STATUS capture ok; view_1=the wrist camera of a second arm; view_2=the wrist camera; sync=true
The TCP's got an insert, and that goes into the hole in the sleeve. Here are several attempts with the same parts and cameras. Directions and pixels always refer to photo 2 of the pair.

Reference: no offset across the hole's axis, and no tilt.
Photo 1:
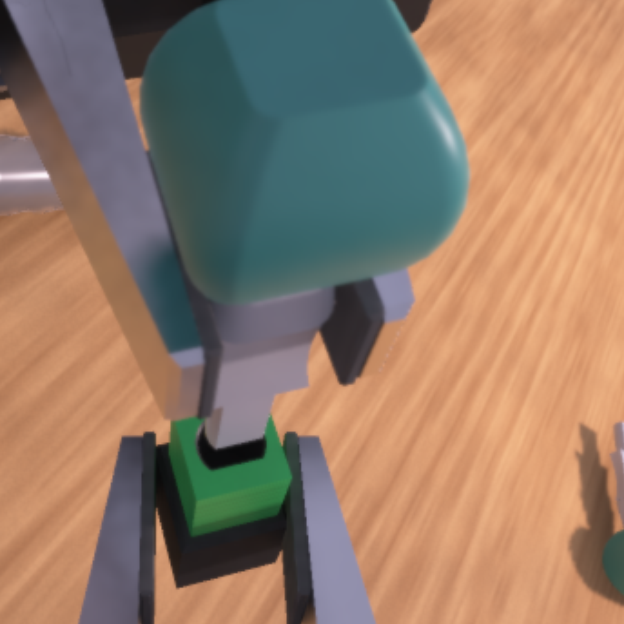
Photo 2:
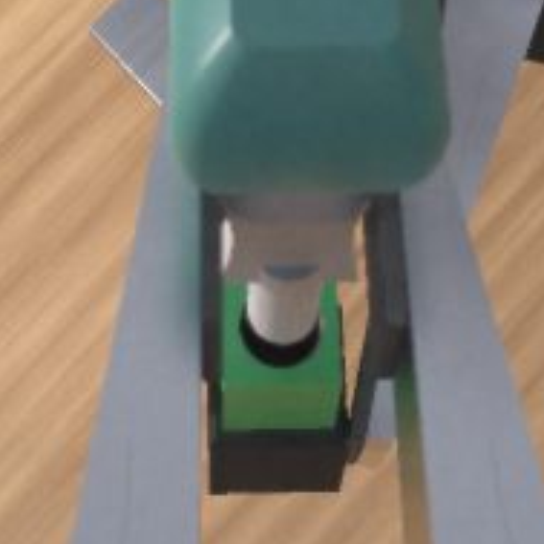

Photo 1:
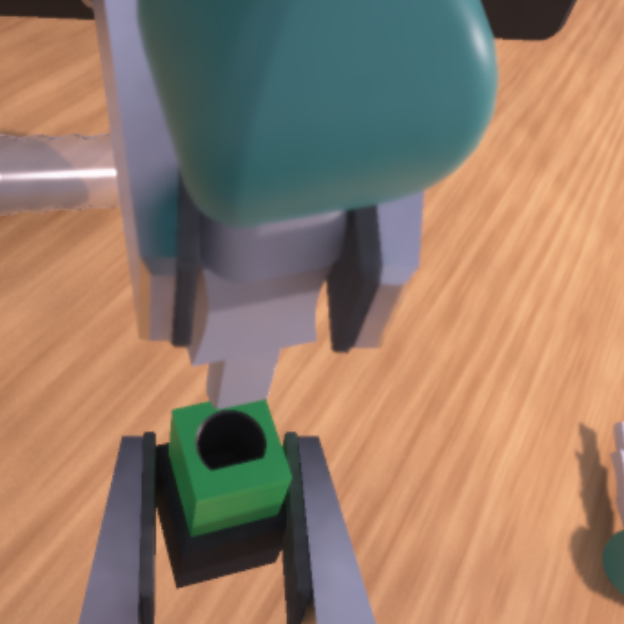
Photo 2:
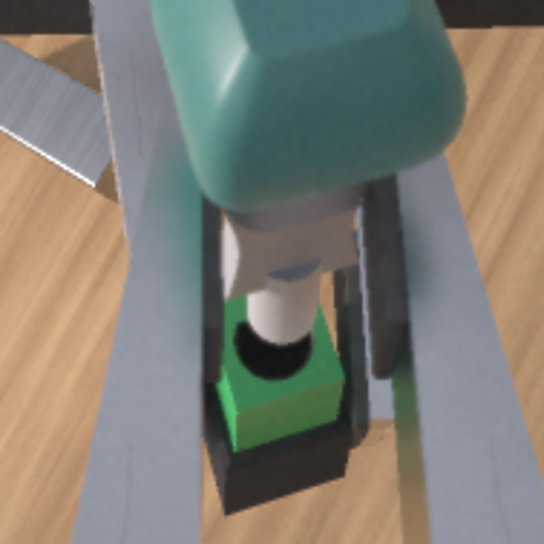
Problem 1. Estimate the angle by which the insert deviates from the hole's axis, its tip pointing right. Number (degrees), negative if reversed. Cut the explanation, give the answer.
0

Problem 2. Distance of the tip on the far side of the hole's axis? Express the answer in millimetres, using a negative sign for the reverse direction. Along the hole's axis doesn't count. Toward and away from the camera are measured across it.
-1.2

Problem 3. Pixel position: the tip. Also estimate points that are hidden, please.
[281, 309]

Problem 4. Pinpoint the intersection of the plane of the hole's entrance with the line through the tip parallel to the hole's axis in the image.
[278, 352]

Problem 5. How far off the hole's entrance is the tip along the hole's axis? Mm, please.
11.4 mm
